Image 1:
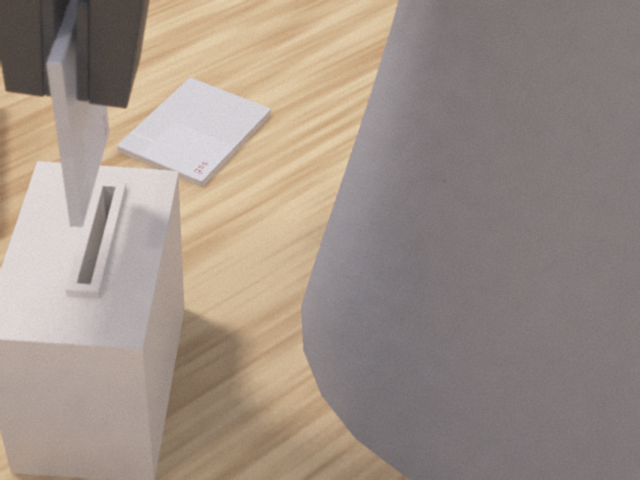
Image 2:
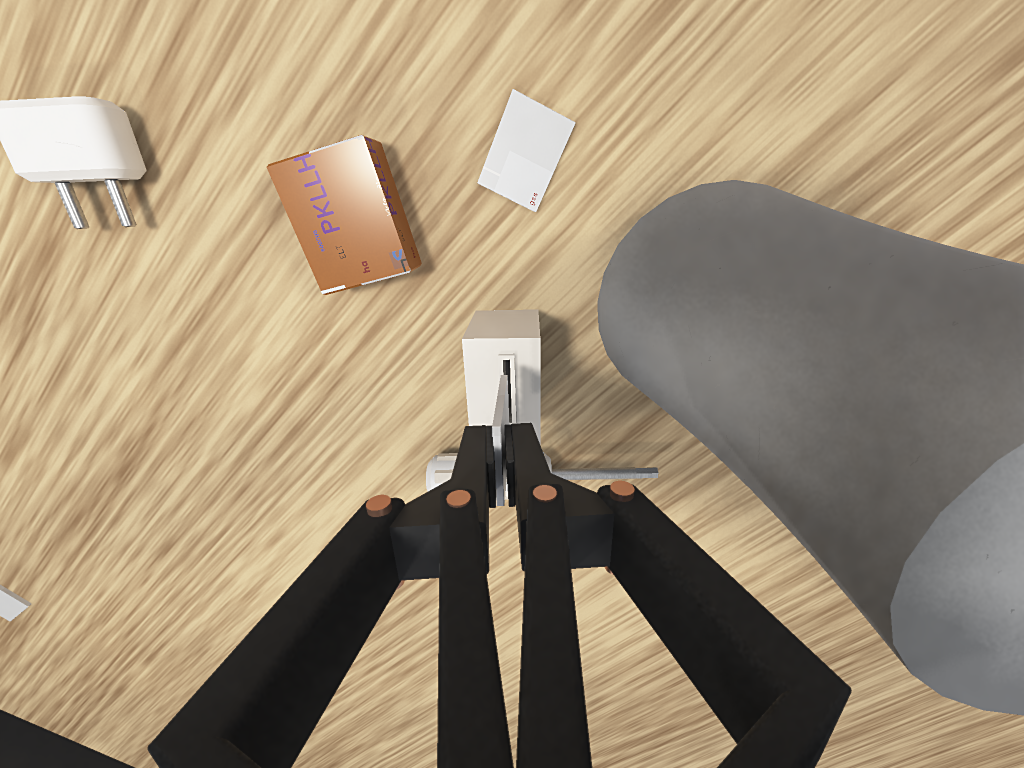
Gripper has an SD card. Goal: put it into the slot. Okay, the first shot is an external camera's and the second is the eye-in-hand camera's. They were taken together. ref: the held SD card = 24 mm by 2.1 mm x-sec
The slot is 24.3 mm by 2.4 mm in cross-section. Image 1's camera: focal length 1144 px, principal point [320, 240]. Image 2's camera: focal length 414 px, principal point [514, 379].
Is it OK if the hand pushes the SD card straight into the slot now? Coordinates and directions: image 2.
Yes. It's lined up and straight, so slide it straight in.
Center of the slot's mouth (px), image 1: [96, 232]
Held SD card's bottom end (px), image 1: [90, 177]
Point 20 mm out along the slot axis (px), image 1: [86, 144]
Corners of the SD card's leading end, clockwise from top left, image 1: [97, 131], [109, 132], [83, 228], [69, 227]
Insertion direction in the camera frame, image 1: [-0.05, 0.71, 0.70]
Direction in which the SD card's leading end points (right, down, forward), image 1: [-0.05, 0.71, 0.70]
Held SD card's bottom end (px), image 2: [505, 408]
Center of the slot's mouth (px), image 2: [507, 392]
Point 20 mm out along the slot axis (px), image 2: [504, 420]
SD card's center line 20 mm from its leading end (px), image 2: [501, 442]
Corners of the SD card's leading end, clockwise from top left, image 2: [500, 374], [507, 374], [509, 440], [503, 440]
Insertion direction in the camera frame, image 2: [0.03, -0.40, 0.92]
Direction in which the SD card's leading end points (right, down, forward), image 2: [0.04, -0.40, 0.92]
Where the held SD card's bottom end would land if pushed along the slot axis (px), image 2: [507, 391]
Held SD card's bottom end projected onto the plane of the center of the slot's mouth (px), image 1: [97, 232]

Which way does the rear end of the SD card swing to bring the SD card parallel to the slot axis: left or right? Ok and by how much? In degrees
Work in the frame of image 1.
0.0 deg
